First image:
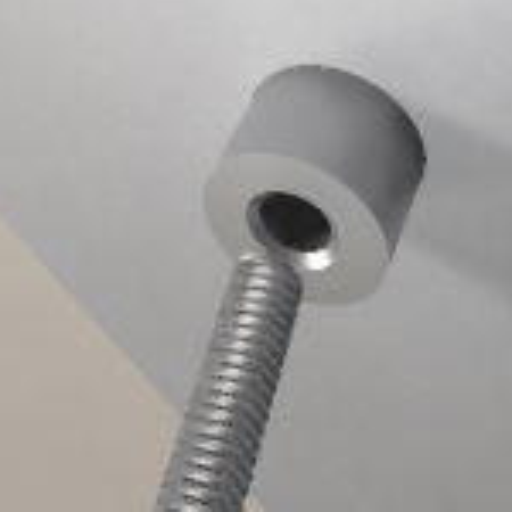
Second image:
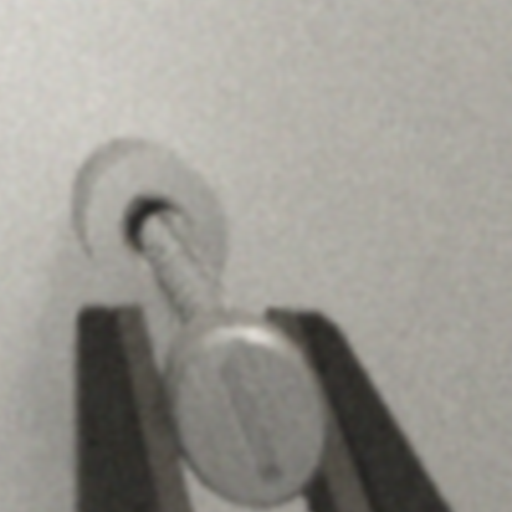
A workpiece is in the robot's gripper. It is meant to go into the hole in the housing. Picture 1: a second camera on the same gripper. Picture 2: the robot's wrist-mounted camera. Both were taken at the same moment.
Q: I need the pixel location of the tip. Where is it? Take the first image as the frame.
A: (269, 275)

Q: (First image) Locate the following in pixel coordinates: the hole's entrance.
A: (292, 229)

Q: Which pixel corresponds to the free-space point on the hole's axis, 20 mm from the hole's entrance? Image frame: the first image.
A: (176, 485)

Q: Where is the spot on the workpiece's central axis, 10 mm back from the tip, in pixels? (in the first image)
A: (227, 414)

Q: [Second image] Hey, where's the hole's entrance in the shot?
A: (156, 231)

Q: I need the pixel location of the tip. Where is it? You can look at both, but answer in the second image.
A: (167, 241)

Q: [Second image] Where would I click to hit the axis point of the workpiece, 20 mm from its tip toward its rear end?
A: (212, 340)

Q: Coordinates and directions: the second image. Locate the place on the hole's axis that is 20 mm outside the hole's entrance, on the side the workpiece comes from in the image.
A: (219, 296)

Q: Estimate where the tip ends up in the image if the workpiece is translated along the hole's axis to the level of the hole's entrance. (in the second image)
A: (156, 229)

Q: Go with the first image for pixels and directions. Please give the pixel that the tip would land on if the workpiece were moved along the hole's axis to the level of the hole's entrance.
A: (290, 229)

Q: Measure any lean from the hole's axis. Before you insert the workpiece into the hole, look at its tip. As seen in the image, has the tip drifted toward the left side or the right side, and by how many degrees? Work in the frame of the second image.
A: The right side, 4 degrees

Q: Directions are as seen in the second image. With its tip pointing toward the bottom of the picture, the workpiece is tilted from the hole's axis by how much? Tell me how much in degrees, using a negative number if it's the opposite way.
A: -4

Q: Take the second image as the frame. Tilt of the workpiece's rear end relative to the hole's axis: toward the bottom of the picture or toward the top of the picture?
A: Down

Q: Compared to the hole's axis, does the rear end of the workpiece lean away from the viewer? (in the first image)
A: Yes

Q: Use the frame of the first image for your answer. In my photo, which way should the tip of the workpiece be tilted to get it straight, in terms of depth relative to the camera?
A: Away from the camera
